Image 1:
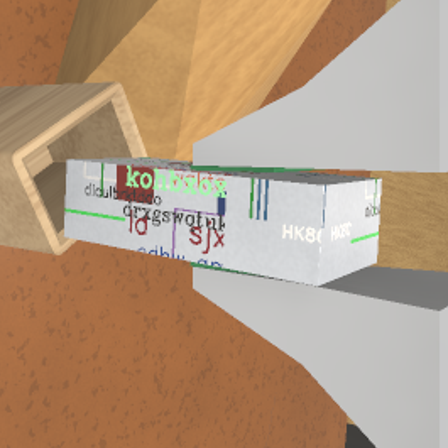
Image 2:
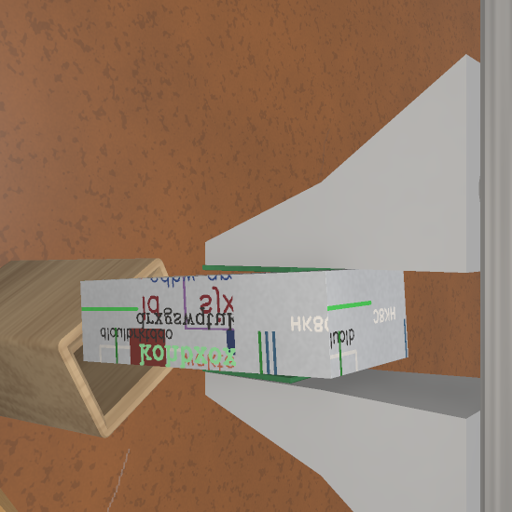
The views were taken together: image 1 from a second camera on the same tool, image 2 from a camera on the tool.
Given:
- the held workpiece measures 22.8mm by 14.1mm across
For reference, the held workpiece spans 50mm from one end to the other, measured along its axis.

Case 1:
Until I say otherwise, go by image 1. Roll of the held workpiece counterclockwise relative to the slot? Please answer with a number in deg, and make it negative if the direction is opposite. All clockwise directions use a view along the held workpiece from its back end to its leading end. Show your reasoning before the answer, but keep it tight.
Across its leading end, its midline runs from (107, 230) to (110, 158)
Matched to the slot, that would run from (119, 223) to (97, 163)
So it's rolled about 30° clockwise
Answer: -30

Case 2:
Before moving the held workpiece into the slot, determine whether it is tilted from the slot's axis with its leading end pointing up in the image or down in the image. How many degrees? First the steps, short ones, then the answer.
Leading end at (108, 194)
50 mm back along its center line: (350, 227)
If it were straight, that would be at (347, 216)
The difference has a component of 10.8 px down in the image
At about 6.6 px/mm, that's 10.8 / 6.6 = 1.6 mm
Its back end leans asin(1.6 / 50) = 2° that way, so its leading end points up in the image
Answer: Up, 2 deg

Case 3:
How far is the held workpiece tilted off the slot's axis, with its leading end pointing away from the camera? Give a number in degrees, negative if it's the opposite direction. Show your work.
Leading end at (108, 194)
50 mm back along its center line: (350, 227)
If it were straight, that would be at (347, 216)
The difference has a component of 4.3 px farther from the camera
At about 2.74 px/mm, that's 4.3 / 2.74 = 1.6 mm
Its back end leans asin(1.6 / 50) = 2° that way, so its leading end points closer to the camera
Answer: -2

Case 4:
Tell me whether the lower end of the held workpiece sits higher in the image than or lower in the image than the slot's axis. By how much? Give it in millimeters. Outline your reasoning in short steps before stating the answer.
Leading end at (108, 194), slot at (91, 164)
Gap along the axis ≈ 1.8 mm
Pushed straight in, it lands at (101, 193)
Its miss has a component of 28.1 px down in the image
Scale that way ≈ 5.15 px/mm
Offset = 28.1 / 5.15 = 5.5 mm
Answer: Lower, 5.5 mm

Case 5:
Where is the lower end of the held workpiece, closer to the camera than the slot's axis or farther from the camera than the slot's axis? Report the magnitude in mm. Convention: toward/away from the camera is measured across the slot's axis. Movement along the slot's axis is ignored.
Farther, 3.5 mm
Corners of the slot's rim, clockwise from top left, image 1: (31, 162), (116, 100), (141, 166), (63, 234)
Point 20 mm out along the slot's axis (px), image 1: (171, 169)
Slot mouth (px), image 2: (134, 344)
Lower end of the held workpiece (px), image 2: (129, 315)
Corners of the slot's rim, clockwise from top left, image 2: (76, 348), (157, 276), (184, 340), (109, 417)
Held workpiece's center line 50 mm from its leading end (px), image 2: (368, 317)
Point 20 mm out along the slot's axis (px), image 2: (215, 351)
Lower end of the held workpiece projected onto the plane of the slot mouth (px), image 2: (122, 315)

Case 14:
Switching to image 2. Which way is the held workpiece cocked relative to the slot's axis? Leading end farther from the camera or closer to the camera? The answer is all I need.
Farther

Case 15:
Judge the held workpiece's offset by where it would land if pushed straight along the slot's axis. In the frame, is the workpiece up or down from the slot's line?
It's up from the line in the frame.

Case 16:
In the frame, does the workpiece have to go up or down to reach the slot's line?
It has to go down in the frame.
